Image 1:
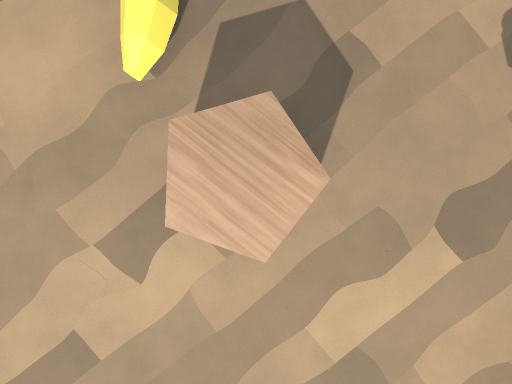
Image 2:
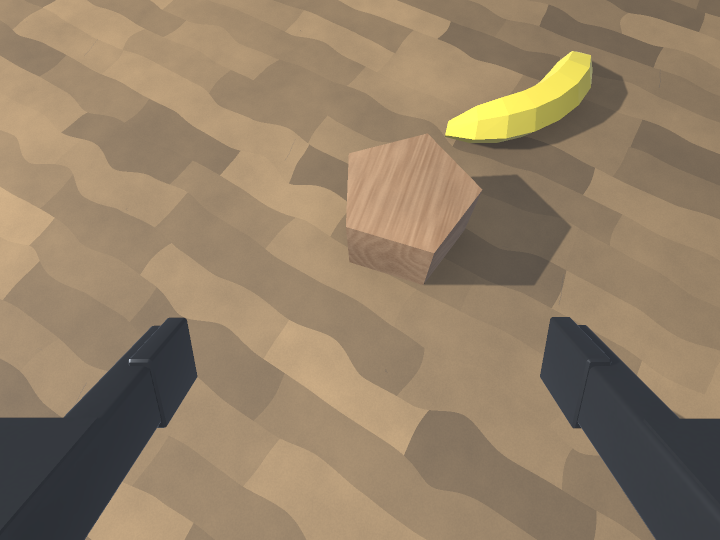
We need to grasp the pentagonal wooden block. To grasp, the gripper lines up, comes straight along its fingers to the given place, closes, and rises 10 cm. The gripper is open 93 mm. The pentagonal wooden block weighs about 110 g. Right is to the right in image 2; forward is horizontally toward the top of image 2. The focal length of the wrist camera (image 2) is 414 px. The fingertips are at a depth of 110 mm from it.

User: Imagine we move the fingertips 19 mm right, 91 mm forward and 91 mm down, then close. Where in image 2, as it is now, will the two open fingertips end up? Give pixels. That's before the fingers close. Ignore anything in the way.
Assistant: (317, 222) and (485, 221)

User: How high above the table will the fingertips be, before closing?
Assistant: 35 mm

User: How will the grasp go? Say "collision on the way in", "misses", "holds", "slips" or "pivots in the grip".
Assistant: holds
